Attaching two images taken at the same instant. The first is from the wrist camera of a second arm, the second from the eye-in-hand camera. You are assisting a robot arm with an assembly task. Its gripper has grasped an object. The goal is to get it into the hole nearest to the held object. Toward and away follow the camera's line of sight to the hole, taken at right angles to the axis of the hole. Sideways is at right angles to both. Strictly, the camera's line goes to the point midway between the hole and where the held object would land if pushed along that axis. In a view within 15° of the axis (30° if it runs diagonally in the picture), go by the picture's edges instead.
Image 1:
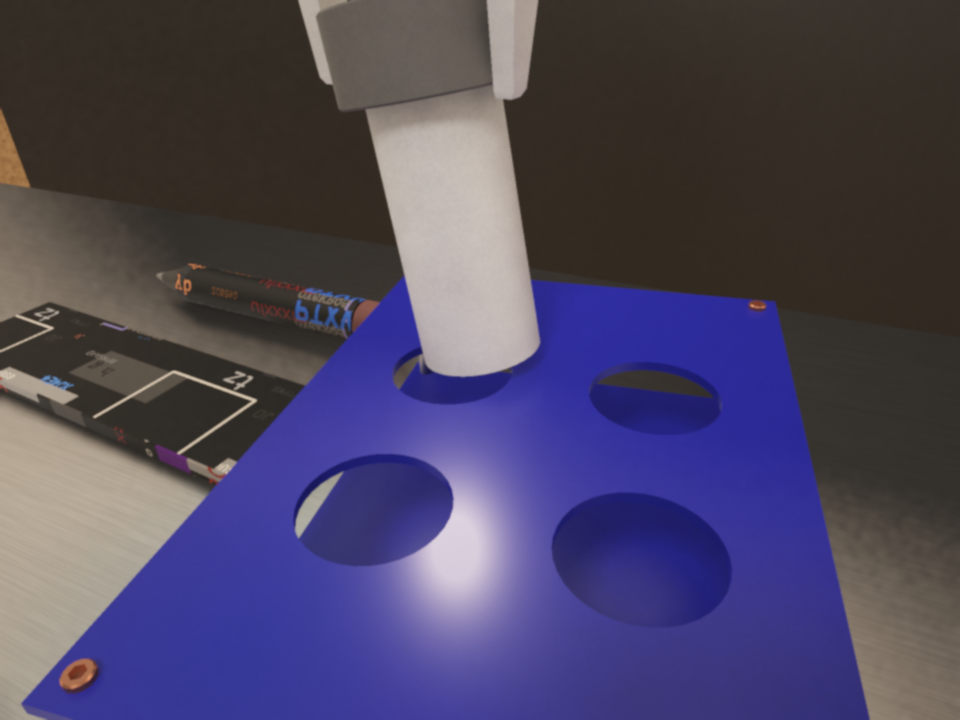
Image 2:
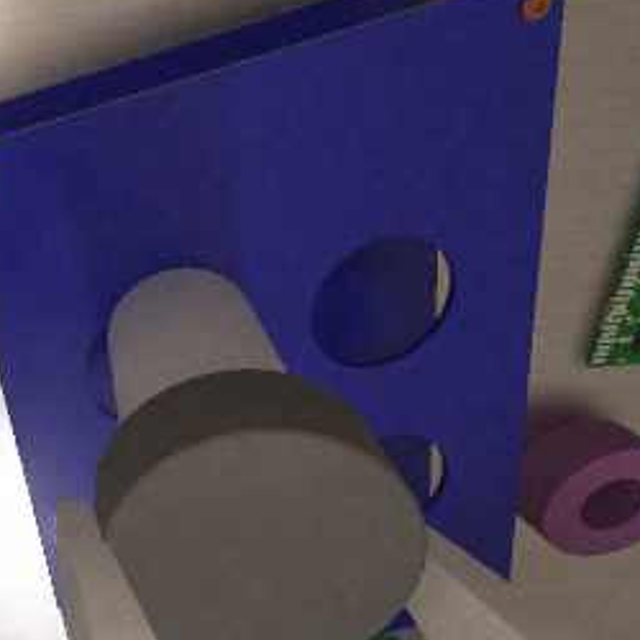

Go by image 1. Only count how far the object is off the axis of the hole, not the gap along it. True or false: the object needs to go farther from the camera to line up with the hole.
False

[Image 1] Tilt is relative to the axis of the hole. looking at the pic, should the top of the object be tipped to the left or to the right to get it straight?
right

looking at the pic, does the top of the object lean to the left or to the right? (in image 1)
left

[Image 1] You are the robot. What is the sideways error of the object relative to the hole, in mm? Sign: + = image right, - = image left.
+7.9 mm

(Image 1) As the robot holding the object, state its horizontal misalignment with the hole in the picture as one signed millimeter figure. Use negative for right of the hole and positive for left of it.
-7.9 mm

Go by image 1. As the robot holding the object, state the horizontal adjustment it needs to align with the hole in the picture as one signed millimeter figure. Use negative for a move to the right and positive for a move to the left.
+7.9 mm

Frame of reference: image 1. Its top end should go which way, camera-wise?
Toward the camera.
